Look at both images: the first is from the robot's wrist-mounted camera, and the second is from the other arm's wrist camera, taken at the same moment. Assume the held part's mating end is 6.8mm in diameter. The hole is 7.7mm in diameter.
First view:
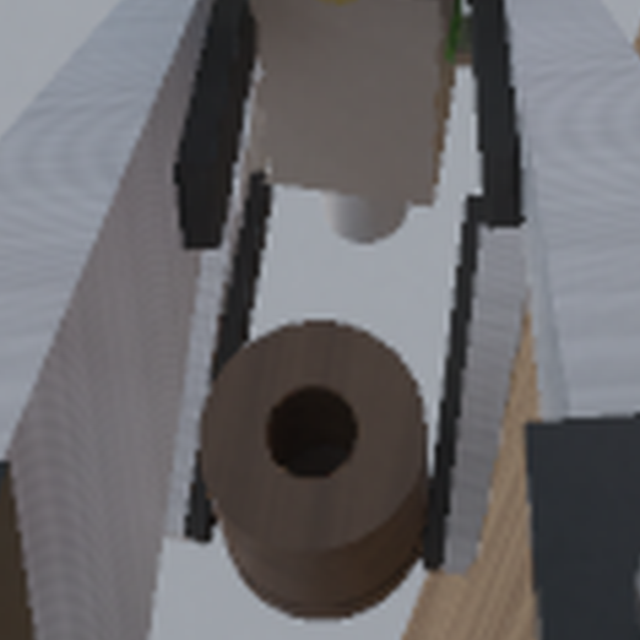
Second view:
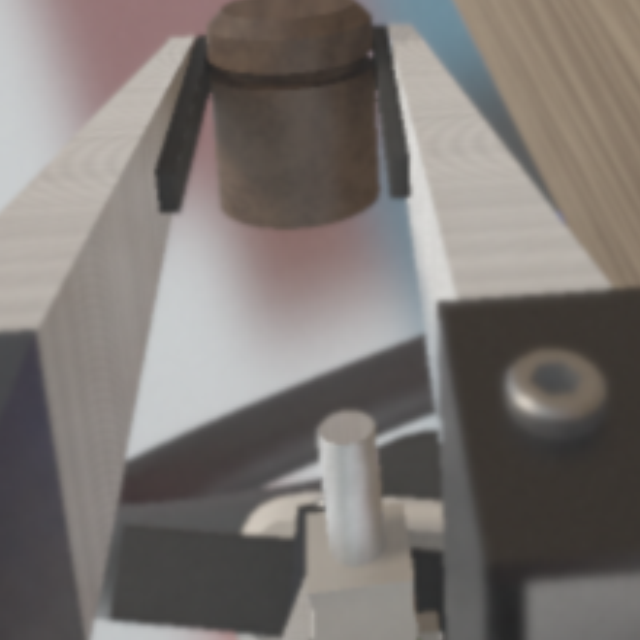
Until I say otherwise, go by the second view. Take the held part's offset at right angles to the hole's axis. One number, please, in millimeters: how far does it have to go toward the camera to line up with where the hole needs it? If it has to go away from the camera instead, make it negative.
-10.0 mm
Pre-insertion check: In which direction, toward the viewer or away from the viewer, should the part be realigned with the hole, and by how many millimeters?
Away from the viewer, 10.0 mm
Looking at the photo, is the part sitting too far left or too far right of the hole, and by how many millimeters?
Too far right, 3.8 mm
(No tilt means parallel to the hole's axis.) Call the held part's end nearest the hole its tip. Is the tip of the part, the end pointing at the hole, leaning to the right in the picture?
No
